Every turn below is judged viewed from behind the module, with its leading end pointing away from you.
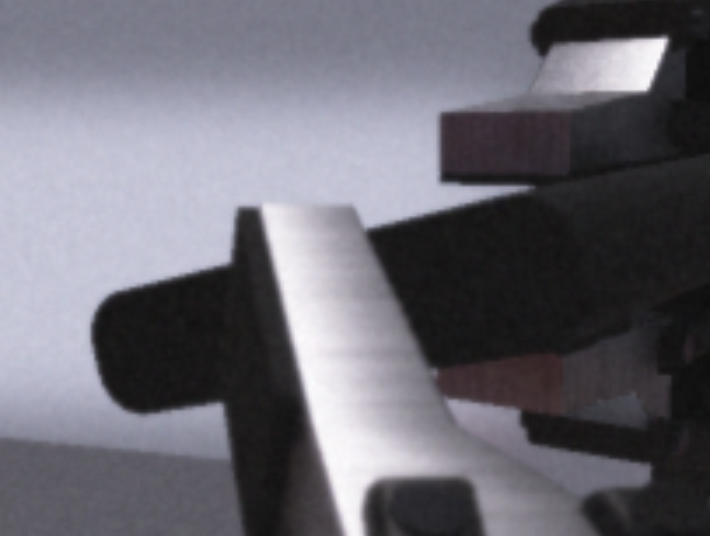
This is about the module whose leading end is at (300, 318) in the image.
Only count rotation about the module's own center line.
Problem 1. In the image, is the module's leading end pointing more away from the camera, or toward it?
toward
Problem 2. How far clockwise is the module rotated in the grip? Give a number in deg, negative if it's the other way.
15
